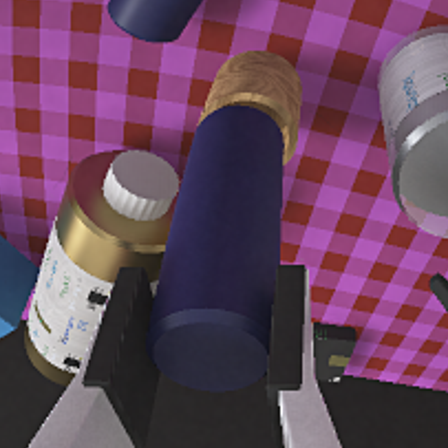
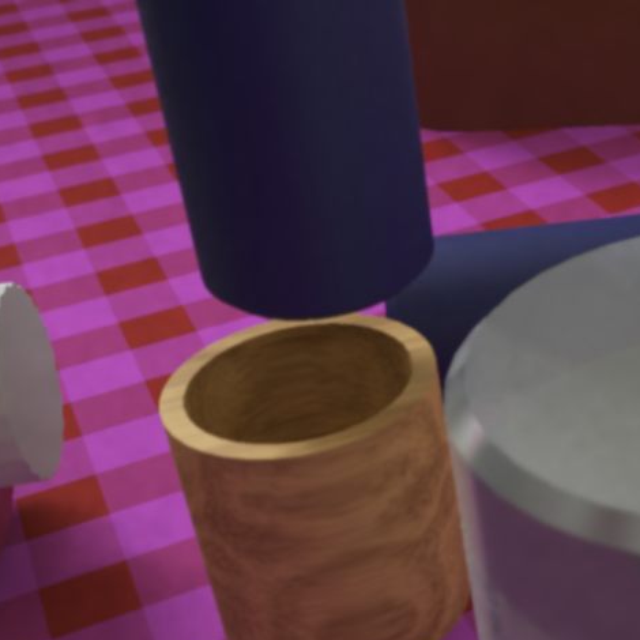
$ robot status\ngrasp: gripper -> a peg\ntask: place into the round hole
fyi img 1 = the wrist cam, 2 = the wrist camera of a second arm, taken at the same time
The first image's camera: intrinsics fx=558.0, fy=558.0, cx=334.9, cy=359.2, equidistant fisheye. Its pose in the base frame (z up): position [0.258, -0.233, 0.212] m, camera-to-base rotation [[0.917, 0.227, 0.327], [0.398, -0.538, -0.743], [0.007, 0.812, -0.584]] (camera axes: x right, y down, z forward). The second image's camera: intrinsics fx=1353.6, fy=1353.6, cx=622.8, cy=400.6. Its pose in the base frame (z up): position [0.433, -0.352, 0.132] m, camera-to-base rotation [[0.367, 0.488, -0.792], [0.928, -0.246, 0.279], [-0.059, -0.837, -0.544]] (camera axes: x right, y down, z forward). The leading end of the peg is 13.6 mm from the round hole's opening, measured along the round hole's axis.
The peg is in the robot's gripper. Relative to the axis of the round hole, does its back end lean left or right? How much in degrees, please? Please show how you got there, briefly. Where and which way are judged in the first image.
Tip at (239, 141)
50 mm back along its center line: (224, 240)
If it were straight, that would be at (217, 241)
The difference has a component of 7.2 px right
At about 3.73 px/mm, that's 7.2 / 3.73 = 1.9 mm
Its back end leans asin(1.9 / 50) = 2° that way, so its tip points left
So: 2 degrees right
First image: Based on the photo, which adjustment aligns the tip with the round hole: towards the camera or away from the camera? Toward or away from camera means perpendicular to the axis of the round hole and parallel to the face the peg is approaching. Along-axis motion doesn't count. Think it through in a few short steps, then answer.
The first image: tip at (239, 141), round hole at (246, 137)
The second image: tip at (321, 269), round hole at (299, 379)
Let g be the gap along the axis, d the offset away from the first image's camera, and s the offset to the right in the first image
s ≈ -2.3 mm
In the first image it looks 1.9 mm out along the axis: 0.53 g + 0.85 d + 0.01 s = 1.9
In the second image it looks 13.5 mm out along the axis: 0.86 g - 0.09 d - 0.49 s = 13.5
Solving: g = 13.7 mm, d = -6.3 mm
So: Away
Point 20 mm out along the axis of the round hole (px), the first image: (240, 168)
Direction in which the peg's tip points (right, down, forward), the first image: [-0.05, -0.81, 0.58]
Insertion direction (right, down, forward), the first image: [-0.01, -0.81, 0.58]
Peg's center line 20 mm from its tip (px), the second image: (295, 126)
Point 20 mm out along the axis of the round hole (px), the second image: (269, 244)
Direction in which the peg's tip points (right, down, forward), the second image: [0.03, 0.82, 0.57]
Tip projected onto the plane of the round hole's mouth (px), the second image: (339, 358)
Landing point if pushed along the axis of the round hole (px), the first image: (244, 121)
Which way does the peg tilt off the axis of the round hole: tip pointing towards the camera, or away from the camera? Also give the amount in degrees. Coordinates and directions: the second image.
2 degrees away
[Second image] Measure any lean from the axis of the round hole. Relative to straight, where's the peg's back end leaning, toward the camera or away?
It's leaning toward the camera.
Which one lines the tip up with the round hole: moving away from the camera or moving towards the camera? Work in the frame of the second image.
Towards
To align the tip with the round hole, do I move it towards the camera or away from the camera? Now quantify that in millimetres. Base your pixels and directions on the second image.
3.5 mm towards
